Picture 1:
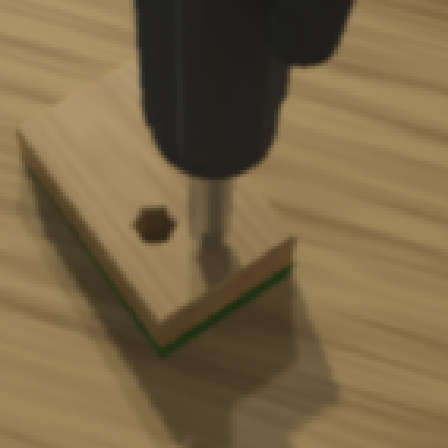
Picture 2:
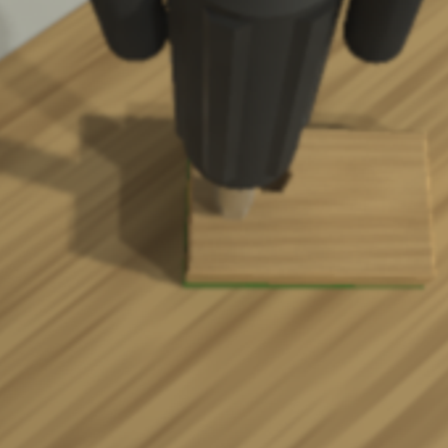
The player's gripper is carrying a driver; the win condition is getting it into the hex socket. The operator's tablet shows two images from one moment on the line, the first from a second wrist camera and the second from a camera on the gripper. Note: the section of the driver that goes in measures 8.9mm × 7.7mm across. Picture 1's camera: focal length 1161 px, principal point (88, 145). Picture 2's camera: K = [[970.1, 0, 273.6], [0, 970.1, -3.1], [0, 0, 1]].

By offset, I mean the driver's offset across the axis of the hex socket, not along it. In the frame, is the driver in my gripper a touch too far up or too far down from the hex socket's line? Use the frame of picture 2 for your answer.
down
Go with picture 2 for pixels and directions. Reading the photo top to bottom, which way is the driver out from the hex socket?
Toward the bottom
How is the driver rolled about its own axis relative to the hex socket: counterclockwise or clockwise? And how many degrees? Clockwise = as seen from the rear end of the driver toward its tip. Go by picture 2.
0 degrees
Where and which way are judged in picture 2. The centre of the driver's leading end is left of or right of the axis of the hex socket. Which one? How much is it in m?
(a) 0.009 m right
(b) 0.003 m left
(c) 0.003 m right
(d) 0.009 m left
d
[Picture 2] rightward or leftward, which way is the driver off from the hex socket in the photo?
leftward
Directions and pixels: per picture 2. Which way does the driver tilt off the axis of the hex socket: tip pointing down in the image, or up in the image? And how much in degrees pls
down, 2 degrees
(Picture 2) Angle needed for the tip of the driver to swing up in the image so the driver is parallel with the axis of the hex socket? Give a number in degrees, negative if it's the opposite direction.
2
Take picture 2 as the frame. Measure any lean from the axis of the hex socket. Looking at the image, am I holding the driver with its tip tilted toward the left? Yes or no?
No
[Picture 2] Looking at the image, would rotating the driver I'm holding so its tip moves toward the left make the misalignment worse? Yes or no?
No
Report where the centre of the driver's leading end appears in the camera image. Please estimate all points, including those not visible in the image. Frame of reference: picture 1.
(209, 233)
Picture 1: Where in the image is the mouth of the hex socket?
(154, 225)
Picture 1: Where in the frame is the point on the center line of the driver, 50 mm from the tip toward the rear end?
(213, 120)
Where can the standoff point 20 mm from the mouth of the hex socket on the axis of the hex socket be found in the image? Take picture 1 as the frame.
(152, 181)
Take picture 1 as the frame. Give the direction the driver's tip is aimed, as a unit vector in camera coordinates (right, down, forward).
[0.08, 0.46, 0.89]
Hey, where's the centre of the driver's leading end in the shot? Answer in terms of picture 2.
(233, 203)
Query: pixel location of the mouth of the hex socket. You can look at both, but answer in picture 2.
(271, 174)
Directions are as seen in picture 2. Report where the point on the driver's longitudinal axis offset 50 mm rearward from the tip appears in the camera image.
(241, 131)
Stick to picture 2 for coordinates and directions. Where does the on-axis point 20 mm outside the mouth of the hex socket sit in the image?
(280, 150)
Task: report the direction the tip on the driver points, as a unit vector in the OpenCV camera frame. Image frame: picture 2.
[-0.07, 0.46, 0.89]
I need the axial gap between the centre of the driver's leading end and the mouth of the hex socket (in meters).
0.002 m
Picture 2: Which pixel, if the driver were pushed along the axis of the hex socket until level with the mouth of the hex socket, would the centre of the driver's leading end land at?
(232, 206)
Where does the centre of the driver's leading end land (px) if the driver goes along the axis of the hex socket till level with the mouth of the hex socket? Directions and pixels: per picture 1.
(209, 238)
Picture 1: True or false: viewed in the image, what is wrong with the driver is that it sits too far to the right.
True
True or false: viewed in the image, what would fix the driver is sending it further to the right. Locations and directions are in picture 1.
False
